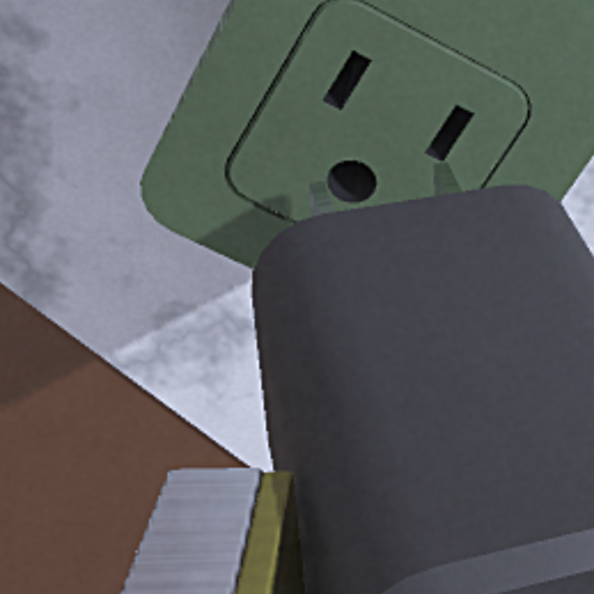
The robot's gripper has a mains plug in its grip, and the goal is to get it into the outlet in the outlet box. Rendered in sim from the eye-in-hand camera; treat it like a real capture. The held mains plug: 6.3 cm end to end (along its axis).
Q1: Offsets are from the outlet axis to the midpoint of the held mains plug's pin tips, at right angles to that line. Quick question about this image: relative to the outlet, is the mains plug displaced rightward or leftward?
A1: It's displaced rightward.

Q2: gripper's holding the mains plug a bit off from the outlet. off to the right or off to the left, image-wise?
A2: to the right

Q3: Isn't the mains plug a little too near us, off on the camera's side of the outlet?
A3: No

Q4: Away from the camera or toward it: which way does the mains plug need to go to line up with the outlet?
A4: toward

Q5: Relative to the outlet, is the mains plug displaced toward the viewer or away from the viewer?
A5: Away from the viewer

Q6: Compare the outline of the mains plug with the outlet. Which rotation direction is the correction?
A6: Clockwise

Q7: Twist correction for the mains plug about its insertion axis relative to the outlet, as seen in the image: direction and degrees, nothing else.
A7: clockwise 31°

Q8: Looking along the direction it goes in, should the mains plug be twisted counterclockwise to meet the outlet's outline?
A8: No.

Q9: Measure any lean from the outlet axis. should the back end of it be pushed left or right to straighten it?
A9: left
